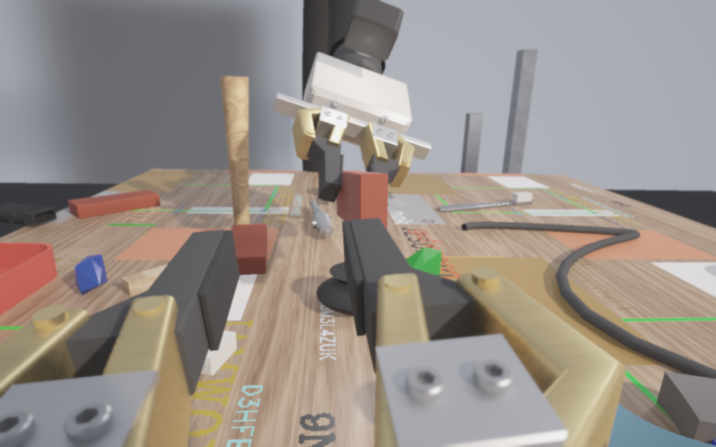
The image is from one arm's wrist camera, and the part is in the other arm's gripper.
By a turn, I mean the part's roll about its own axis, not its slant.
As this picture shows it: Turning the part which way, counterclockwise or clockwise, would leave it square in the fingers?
Clockwise
